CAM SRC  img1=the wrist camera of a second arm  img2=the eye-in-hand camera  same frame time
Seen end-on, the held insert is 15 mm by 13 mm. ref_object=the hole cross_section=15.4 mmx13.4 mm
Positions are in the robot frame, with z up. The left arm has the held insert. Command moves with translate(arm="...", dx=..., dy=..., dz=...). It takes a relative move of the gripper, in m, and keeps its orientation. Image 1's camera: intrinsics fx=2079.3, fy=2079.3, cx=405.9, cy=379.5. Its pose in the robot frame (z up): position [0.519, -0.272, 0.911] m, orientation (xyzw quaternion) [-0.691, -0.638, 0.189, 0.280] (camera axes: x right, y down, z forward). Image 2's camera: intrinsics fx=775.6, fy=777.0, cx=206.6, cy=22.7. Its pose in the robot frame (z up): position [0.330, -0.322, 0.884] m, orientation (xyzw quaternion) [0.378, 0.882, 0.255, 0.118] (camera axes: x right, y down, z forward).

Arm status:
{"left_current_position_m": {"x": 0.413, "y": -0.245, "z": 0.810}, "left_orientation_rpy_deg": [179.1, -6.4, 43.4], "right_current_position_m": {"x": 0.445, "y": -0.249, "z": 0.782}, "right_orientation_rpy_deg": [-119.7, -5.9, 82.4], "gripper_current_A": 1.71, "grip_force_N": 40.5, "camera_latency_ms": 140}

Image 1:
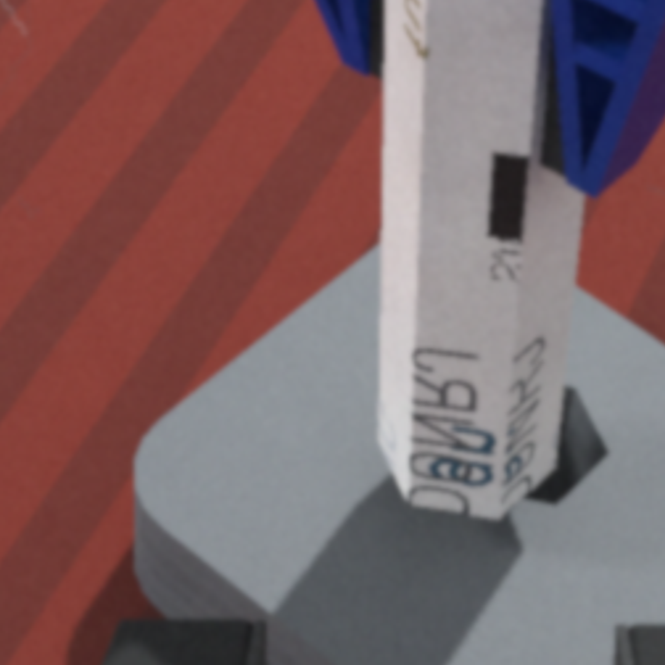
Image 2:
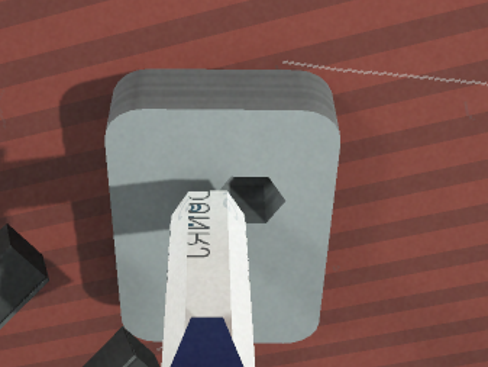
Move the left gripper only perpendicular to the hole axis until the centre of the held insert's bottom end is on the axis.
translate(arm="left", dx=-0.005, dy=0.006, dz=0.000)
